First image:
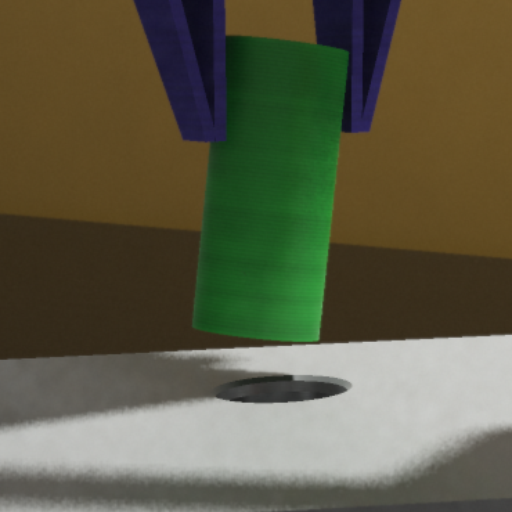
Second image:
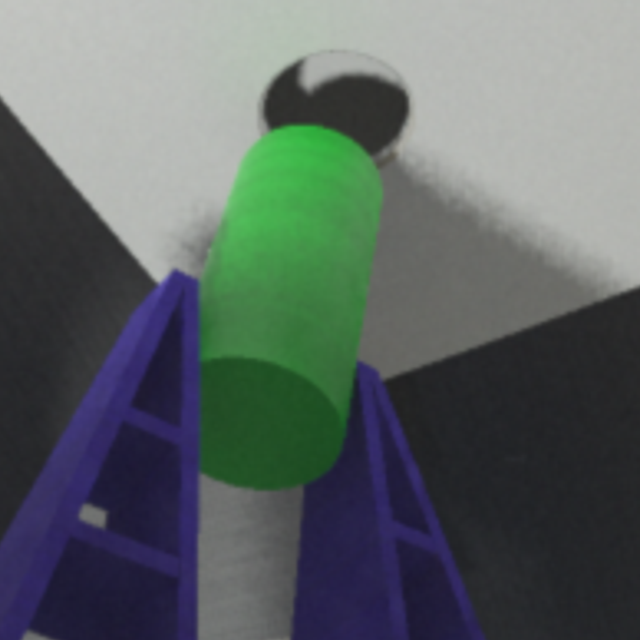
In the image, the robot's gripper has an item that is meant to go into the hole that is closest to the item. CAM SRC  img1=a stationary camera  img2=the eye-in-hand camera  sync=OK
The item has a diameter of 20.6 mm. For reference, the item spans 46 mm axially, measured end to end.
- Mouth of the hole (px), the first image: [281, 388]
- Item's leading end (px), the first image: [255, 333]
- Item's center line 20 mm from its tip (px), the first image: [268, 209]
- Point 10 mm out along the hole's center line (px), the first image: [278, 326]
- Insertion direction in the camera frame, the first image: [0.03, 0.98, 0.20]
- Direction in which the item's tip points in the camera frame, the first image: [-0.11, 0.99, 0.11]
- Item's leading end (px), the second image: [308, 189]
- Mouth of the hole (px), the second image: [336, 117]
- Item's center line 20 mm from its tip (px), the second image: [286, 278]
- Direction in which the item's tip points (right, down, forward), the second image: [0.18, -0.56, 0.81]
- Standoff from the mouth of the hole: 8.1 mm
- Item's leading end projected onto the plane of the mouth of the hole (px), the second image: [308, 153]
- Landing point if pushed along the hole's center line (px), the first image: [258, 382]
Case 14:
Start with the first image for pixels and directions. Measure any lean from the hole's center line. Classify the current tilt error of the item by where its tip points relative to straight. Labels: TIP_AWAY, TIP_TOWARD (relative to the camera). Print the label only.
TIP_TOWARD
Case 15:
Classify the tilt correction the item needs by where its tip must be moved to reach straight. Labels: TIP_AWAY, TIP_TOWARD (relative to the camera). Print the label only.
TIP_AWAY
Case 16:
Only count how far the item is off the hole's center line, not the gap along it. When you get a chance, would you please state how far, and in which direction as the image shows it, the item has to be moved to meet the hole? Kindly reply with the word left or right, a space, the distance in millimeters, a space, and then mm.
right 3.7 mm
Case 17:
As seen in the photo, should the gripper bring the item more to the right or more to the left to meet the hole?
It should bring it more to the right.
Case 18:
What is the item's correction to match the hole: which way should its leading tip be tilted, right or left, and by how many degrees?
Right, 9 degrees
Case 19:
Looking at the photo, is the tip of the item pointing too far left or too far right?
It's pointing too far left.
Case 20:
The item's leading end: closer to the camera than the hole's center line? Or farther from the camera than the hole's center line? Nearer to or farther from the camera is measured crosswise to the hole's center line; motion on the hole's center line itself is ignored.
Farther
